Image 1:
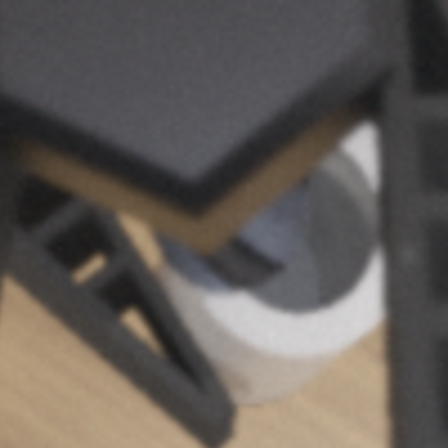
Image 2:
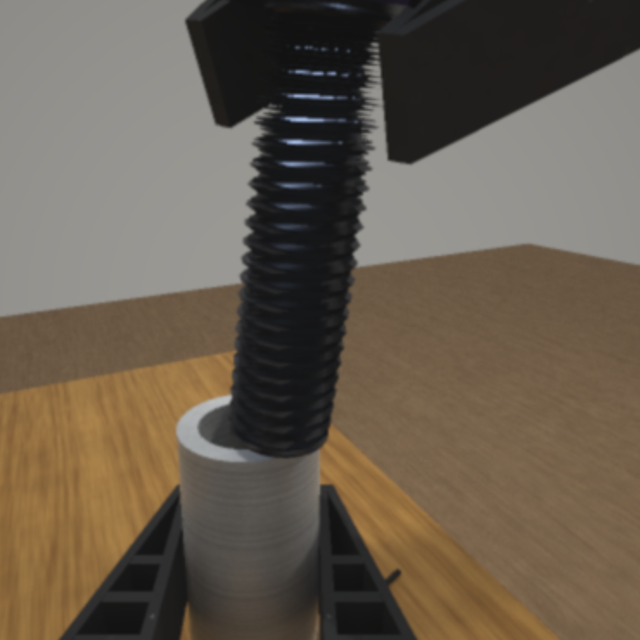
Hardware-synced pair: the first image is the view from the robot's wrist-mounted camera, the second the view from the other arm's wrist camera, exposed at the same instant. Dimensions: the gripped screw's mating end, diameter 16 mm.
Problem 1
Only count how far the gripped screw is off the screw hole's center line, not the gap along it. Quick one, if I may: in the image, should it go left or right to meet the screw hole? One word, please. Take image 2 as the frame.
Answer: left
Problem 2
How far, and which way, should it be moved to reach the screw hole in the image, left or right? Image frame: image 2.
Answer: 4.7 mm left
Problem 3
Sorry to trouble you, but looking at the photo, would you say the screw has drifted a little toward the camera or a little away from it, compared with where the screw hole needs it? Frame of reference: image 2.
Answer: toward
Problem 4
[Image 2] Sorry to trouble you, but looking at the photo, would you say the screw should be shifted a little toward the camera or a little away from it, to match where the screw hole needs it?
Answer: away
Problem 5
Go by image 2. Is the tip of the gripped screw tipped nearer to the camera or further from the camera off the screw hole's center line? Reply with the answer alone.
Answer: further
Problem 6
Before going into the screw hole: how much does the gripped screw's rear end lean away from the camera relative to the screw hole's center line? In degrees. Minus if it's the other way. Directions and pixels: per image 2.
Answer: -5.7
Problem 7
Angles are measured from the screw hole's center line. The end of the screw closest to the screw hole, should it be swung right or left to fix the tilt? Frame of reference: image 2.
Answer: It should be swung right.
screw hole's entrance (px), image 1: (297, 219)
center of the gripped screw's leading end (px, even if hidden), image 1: (229, 205)
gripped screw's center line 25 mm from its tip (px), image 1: (215, 141)
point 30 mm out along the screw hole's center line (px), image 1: (346, 145)
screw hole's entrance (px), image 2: (248, 423)
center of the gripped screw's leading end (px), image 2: (278, 429)
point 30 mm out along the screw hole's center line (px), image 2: (243, 240)
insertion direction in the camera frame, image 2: [0.00, 0.96, 0.28]
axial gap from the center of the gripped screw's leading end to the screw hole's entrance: 1.5 mm
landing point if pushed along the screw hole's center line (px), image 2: (278, 438)
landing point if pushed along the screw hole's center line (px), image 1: (228, 208)
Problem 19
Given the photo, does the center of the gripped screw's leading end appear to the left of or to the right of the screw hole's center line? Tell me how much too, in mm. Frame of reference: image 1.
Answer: 6.8 mm left
